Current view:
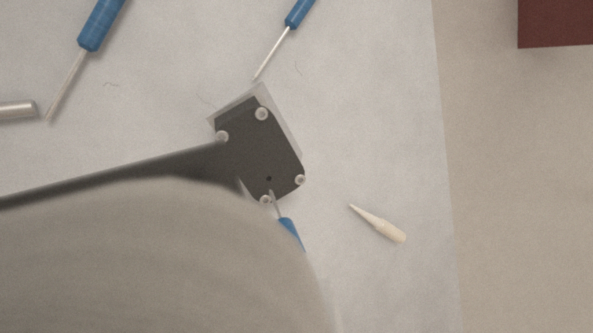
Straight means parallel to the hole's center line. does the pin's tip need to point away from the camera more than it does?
no
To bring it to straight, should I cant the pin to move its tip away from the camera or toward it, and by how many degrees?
Tip toward the camera, 5°
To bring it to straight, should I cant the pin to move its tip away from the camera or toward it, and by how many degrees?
Tip toward the camera, 5°
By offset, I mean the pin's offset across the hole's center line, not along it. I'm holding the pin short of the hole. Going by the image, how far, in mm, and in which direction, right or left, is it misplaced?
2 mm, left
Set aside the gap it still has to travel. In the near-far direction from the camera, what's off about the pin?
It's too far from the camera.
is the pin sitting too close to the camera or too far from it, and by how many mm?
too far from the camera, 2 mm
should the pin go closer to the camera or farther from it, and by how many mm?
closer to the camera, 2 mm
